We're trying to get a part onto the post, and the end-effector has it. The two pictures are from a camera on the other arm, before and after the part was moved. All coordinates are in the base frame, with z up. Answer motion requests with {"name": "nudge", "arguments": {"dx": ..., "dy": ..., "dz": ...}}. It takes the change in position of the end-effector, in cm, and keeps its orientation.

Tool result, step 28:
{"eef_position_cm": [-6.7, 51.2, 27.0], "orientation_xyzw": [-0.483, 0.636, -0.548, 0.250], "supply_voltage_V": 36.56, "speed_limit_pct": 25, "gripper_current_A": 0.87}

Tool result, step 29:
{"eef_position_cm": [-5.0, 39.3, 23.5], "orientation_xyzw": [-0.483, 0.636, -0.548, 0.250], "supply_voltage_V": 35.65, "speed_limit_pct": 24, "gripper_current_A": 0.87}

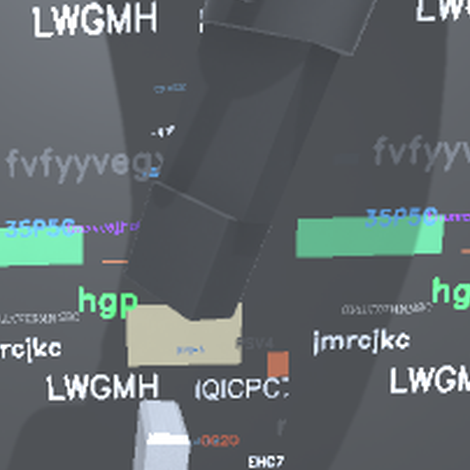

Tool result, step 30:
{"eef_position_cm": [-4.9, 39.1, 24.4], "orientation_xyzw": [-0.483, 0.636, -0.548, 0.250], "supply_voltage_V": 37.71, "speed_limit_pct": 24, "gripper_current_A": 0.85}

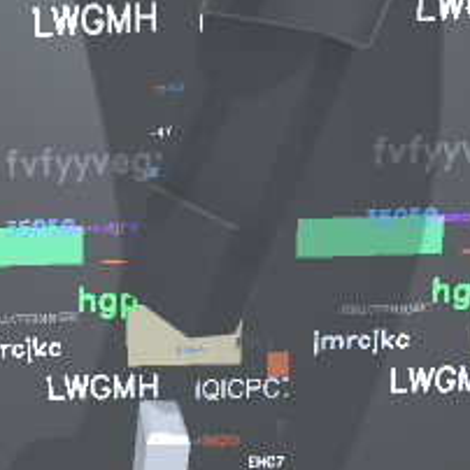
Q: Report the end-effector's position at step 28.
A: [-6.7, 51.2, 27.0]

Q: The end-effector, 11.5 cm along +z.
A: {"name": "nudge", "arguments": {"dx": 0.0, "dy": 0.0, "dz": 11.5}}
